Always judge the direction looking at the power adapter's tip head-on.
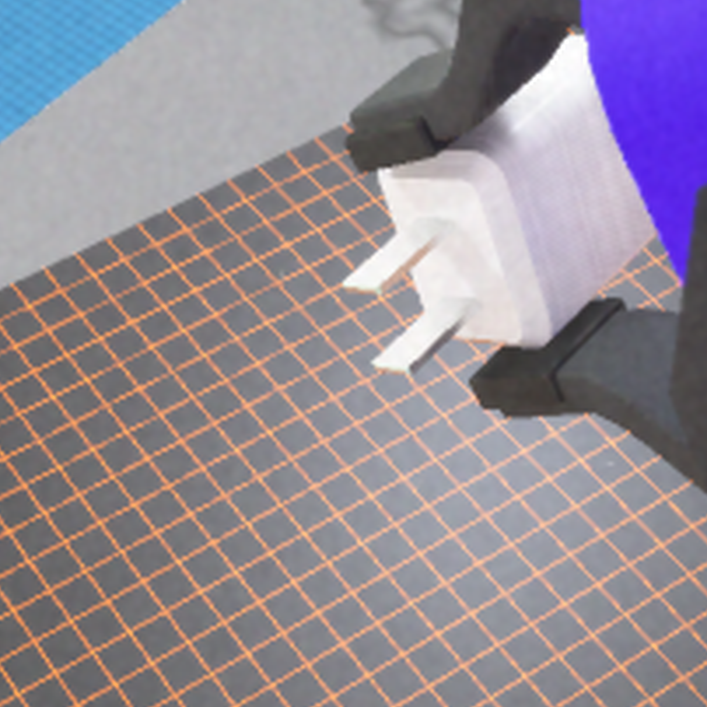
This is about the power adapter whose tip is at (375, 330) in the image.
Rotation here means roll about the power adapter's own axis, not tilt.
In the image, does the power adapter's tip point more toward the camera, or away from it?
toward
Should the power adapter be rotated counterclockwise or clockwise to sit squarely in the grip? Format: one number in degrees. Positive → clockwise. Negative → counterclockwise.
-11
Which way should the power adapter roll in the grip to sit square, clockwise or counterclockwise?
counterclockwise
